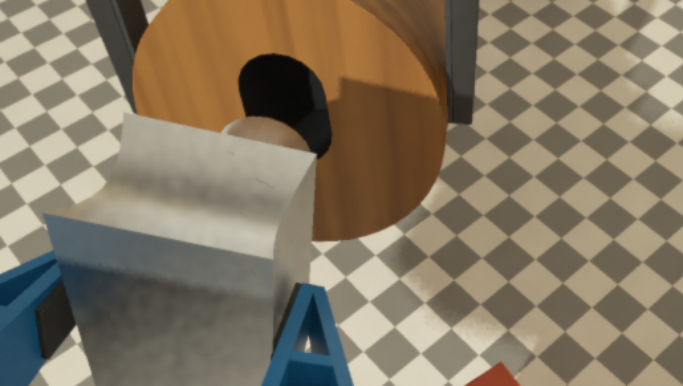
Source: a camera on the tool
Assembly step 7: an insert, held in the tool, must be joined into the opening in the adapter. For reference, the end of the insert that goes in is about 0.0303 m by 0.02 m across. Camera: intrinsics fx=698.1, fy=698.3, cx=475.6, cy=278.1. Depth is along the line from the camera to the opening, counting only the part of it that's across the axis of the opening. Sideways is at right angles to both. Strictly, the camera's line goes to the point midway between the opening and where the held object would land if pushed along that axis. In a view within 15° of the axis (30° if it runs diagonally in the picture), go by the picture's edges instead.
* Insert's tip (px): (268, 174)
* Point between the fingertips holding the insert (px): (198, 287)
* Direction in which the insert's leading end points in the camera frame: [0.08, -0.70, 0.71]
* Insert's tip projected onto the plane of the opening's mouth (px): (297, 102)
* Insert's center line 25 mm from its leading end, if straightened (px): (235, 255)
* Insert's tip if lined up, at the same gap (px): (256, 184)

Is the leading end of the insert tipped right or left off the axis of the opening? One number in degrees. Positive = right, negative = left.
+2

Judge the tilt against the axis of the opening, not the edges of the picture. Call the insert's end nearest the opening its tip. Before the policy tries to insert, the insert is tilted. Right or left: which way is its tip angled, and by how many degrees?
Right, 2 degrees

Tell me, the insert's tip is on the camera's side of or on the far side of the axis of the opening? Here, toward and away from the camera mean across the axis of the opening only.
Camera's side

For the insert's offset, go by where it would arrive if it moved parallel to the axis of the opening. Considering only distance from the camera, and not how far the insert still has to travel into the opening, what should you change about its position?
Move it farther from the camera

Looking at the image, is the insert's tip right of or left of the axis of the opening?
Right

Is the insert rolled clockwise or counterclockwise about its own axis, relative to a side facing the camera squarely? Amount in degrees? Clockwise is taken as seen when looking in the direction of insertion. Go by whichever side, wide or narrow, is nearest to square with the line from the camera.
Counterclockwise, 19°

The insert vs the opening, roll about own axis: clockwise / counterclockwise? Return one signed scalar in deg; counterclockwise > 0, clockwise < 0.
-11

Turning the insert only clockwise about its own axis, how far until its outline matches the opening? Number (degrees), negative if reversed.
-11
